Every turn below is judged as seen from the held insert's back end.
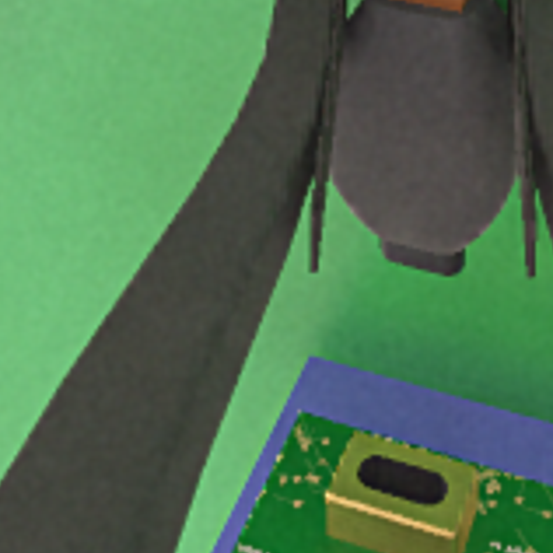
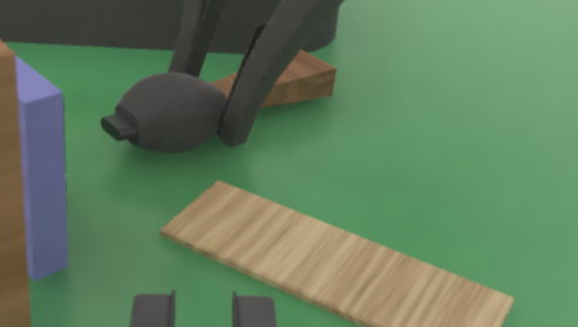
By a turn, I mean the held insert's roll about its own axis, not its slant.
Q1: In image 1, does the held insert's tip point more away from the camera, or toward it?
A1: Away
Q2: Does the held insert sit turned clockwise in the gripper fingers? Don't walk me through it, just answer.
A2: Yes
